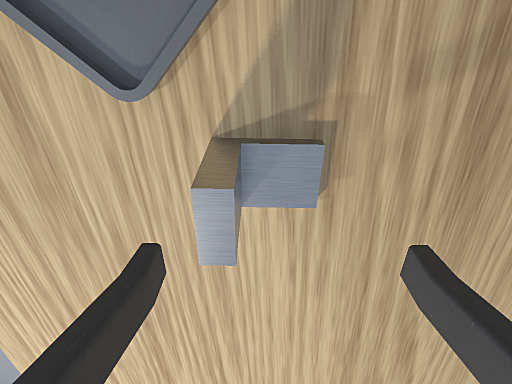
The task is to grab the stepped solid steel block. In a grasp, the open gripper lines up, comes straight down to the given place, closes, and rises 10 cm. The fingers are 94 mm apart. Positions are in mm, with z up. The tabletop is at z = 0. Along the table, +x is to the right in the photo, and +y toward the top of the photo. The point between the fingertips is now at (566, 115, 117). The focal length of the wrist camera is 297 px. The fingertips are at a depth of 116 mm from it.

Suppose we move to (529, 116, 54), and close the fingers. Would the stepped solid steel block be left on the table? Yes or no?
No
